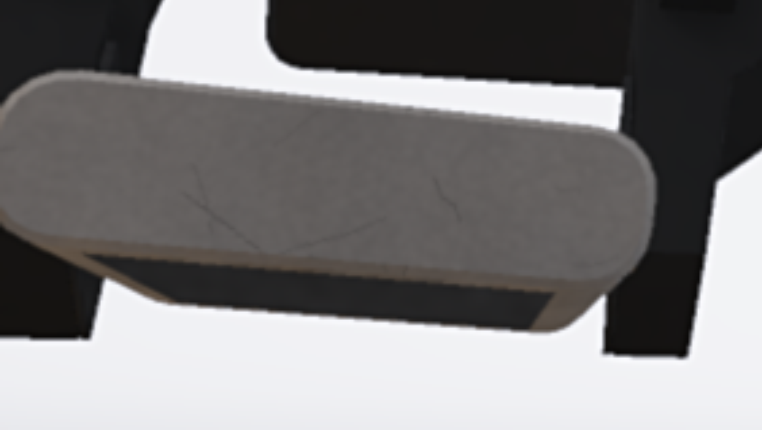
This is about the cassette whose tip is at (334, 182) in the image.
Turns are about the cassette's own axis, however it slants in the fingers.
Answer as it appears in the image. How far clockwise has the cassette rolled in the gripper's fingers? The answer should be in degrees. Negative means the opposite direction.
3
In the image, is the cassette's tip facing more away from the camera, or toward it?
toward
